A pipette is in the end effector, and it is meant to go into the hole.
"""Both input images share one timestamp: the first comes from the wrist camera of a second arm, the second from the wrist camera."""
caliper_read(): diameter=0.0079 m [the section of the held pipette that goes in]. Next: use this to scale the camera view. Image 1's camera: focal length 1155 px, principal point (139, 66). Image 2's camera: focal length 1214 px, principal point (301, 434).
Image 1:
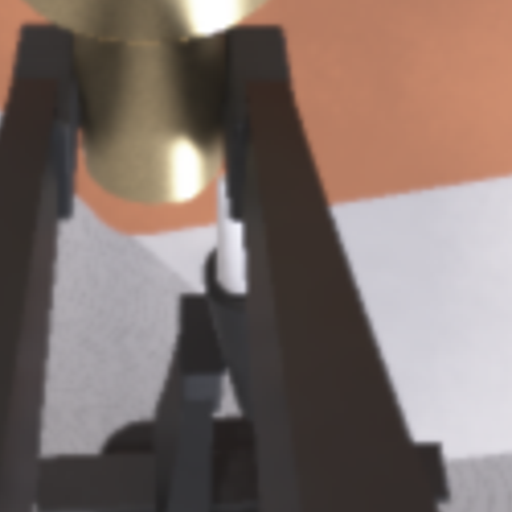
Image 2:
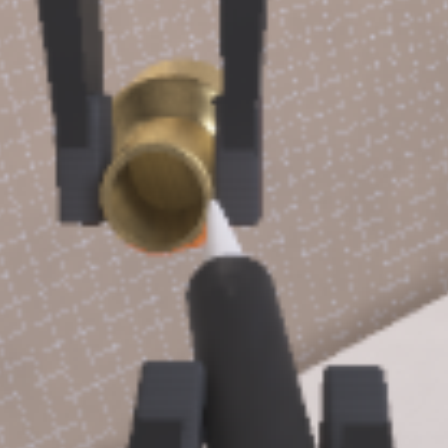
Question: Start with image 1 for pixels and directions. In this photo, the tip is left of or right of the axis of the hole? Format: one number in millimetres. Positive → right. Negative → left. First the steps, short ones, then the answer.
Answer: Tip at (223, 179), hole at (152, 153)
Gap along the axis ≈ 4.9 mm
Pushed straight in, it lands at (224, 153)
Its miss has a component of 71.1 px right
Scale that way ≈ 7.67 px/mm
Offset = 71.1 / 7.67 = 9.3 mm
Answer: 9.3
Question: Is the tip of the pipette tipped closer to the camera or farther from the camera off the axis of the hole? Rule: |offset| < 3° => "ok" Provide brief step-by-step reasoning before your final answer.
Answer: Tip at (223, 179)
30 mm back along its center line: (243, 276)
If it were straight, that would be at (219, 319)
The difference has a component of 38.0 px farther from the camera
At about 5.34 px/mm, that's 38.0 / 5.34 = 7.1 mm
Its tail end leans asin(7.1 / 30) = 14° that way, so its tip points closer to the camera
Answer: Closer
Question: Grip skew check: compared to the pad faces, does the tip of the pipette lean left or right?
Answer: Left
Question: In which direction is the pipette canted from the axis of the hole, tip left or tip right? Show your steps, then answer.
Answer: Tip at (223, 179)
30 mm back along its center line: (243, 276)
If it were straight, that would be at (219, 319)
The difference has a component of 24.9 px right
At about 6.59 px/mm, that's 24.9 / 6.59 = 3.8 mm
Its tail end leans asin(3.8 / 30) = 7° that way, so its tip points left
Answer: Left
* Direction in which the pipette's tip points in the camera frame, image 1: [-0.16, -0.57, -0.80]
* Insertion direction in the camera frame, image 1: [-0.03, -0.76, -0.65]
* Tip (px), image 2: (213, 205)
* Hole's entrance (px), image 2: (157, 199)
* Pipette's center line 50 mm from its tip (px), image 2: (247, 379)
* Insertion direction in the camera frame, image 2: [-0.01, -0.38, 0.93]
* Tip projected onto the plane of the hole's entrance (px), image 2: (214, 199)
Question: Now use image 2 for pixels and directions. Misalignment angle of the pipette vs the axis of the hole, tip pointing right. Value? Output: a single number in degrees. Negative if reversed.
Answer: -7
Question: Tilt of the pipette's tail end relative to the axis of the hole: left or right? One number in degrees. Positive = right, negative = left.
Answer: 7
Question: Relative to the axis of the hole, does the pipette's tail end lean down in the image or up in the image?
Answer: Down
